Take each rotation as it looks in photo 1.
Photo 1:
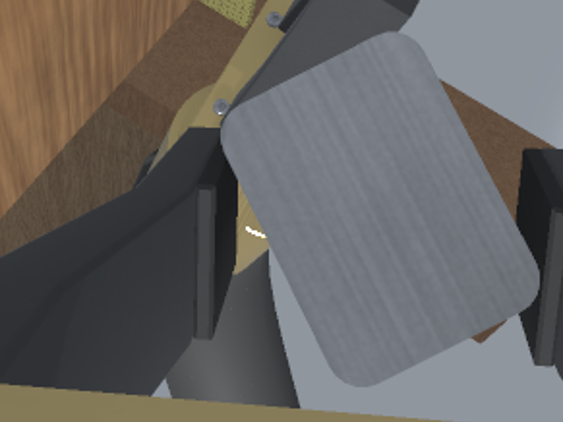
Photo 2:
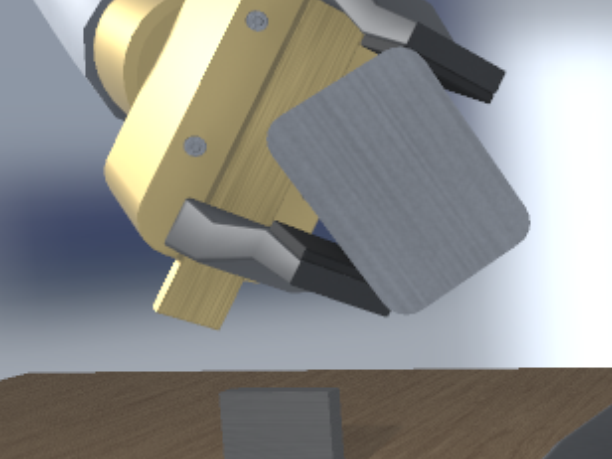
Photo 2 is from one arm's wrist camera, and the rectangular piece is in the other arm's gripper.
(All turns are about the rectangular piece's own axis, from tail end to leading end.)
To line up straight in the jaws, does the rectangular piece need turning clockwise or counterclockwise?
Clockwise
